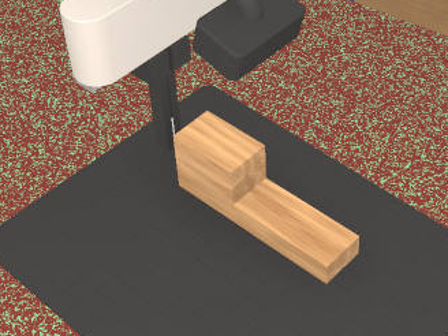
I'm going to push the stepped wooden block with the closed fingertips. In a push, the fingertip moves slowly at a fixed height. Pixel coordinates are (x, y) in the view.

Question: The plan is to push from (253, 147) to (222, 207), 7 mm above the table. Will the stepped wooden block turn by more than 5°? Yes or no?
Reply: Yes
